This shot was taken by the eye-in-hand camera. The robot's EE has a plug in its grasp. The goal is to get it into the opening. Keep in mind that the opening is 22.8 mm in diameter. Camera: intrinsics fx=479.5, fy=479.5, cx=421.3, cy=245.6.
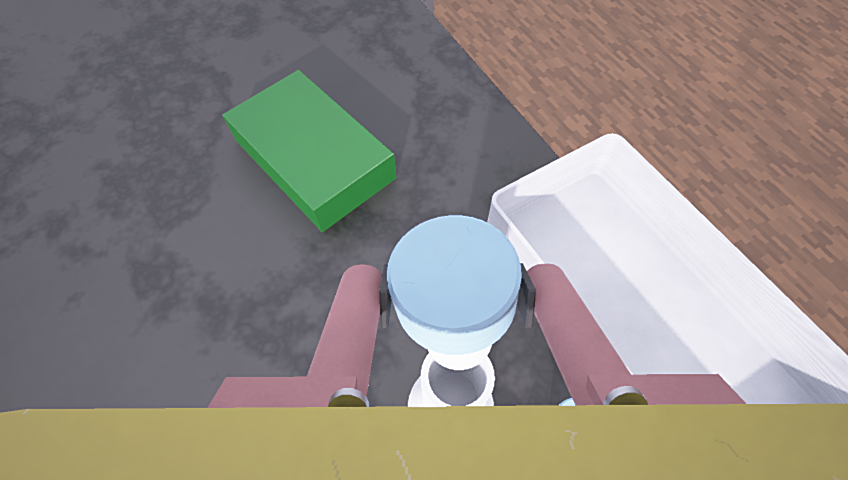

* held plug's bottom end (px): (458, 336)
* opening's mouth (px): (457, 375)
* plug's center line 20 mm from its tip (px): (456, 310)
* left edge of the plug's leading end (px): (425, 337)
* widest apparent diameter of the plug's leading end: 67 px
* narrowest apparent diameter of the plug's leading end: 63 px
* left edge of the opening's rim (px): (428, 375)
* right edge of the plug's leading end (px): (492, 335)
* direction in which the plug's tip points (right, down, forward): [0.10, 0.52, 0.85]
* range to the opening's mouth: 19.1 cm
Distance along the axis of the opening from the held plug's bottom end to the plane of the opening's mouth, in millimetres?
Hard to tell from nearly end-on: about 30 to 50 mm. A side view would settle it.
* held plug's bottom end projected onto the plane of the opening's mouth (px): (452, 371)
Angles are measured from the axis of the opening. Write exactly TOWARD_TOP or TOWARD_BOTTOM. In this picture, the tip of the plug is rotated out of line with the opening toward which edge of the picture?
TOWARD_BOTTOM
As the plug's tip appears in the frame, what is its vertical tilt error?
Tip tilted down
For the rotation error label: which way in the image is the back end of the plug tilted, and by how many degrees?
Left, 5°
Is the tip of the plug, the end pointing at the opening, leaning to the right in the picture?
Yes
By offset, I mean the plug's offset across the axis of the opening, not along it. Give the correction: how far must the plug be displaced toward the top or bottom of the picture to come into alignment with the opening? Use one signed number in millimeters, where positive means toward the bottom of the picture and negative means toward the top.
+1.5 mm
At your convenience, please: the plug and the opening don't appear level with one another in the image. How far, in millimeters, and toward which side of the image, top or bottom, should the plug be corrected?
Toward the bottom, 1.5 mm
